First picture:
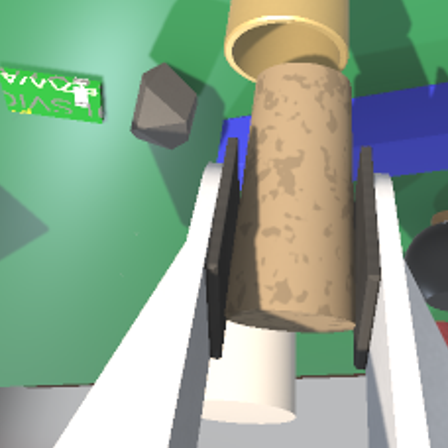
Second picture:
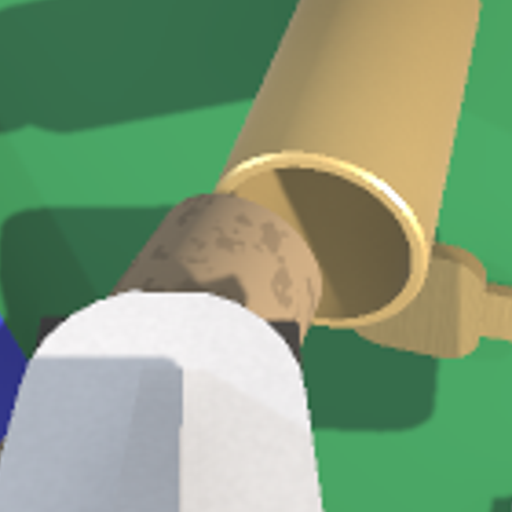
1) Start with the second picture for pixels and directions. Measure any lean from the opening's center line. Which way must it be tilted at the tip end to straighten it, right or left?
left
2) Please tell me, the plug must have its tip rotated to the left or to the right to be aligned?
To the left.
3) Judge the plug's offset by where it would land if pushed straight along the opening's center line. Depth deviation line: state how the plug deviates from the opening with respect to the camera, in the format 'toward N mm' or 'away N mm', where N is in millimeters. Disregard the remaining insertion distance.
away 5 mm
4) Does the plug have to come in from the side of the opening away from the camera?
Yes
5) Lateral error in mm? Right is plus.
-6 mm
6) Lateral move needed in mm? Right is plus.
6 mm
